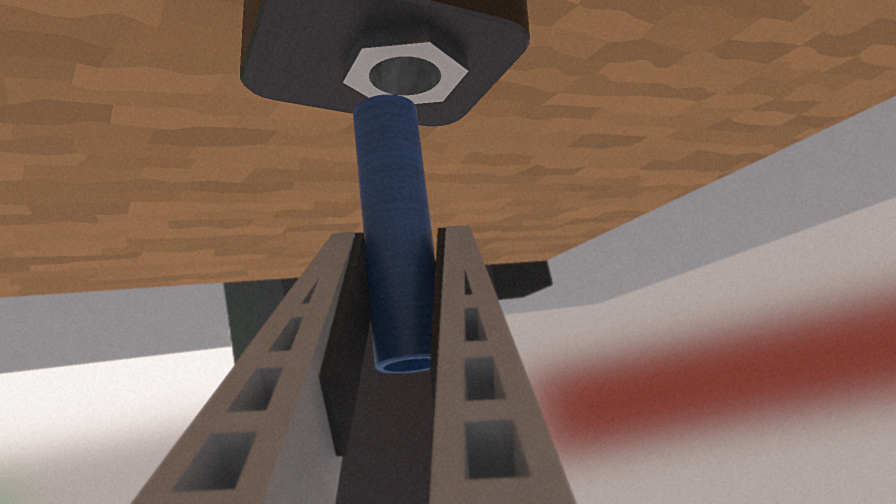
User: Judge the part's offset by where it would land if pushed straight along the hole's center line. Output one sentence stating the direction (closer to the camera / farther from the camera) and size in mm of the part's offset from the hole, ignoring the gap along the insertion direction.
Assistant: The part is 5.9 mm closer to the camera.
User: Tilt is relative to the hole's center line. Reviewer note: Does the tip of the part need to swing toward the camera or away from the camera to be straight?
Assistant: The tip needs to swing 3.2° toward the camera.
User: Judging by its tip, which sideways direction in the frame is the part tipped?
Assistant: Left
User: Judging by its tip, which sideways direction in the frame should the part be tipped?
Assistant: Right
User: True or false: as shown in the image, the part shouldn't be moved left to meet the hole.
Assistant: True
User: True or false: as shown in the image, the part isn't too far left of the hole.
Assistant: False
